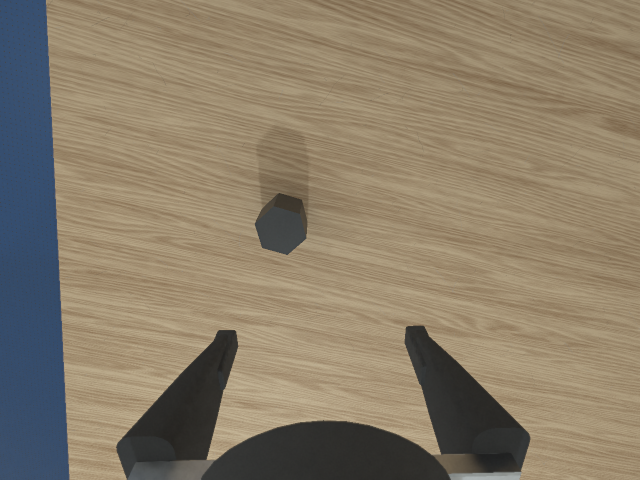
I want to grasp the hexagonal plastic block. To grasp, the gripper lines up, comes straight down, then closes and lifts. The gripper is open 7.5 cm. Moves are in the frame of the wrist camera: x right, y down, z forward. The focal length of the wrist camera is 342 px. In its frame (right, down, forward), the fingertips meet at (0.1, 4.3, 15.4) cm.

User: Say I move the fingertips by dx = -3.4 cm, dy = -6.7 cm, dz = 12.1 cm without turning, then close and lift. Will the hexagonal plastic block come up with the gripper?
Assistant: Yes.

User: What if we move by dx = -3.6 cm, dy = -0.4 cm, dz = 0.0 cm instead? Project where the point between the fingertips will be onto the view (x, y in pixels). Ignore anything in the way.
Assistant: (241, 326)

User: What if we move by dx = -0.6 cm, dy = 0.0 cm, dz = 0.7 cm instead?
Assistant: (309, 332)
